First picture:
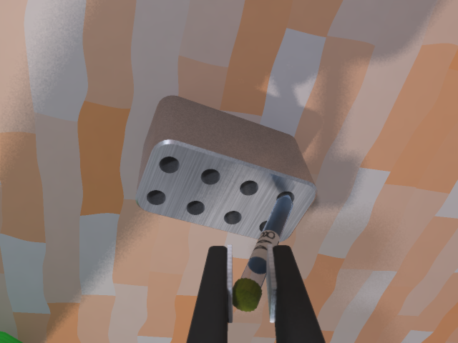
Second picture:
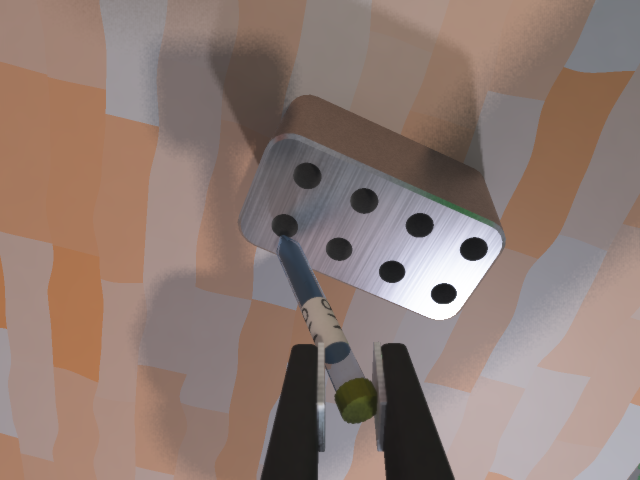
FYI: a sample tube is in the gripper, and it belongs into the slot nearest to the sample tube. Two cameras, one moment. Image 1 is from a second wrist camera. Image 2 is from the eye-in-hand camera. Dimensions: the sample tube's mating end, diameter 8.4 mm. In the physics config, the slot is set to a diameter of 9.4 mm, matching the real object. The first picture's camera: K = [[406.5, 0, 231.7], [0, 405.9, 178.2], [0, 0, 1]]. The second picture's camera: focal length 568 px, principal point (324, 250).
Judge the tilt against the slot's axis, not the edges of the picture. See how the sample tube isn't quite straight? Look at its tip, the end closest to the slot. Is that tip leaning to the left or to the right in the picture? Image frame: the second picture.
Left

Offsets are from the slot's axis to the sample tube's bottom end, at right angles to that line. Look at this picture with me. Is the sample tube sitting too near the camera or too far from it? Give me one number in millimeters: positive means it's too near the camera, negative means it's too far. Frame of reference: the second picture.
-3 mm
